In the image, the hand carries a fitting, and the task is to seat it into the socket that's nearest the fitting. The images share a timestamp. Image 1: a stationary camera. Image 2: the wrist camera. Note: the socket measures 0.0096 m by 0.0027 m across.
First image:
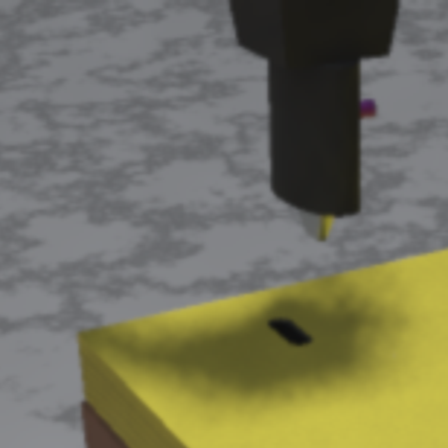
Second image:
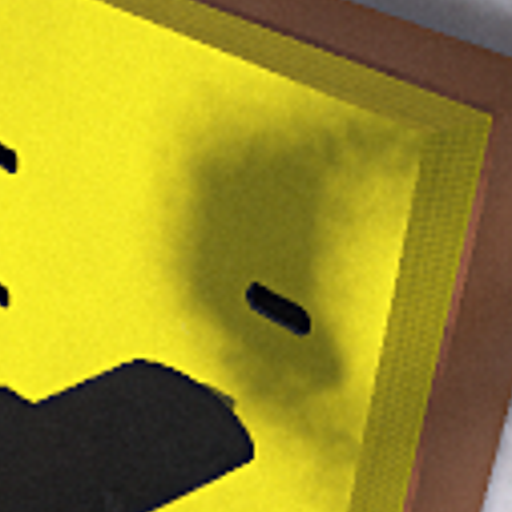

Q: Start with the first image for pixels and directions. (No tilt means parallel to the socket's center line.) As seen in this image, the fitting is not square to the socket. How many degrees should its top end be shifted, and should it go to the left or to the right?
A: 2 degrees, to the left

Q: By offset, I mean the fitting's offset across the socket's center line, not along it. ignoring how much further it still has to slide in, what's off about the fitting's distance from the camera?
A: it's too far

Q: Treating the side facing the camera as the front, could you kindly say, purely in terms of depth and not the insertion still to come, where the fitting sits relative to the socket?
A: Behind it

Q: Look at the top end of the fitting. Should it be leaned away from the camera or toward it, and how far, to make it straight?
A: Toward the camera, 4 degrees

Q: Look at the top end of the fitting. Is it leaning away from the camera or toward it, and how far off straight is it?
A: Away from the camera, 4 degrees

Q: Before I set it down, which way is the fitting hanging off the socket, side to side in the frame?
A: Right
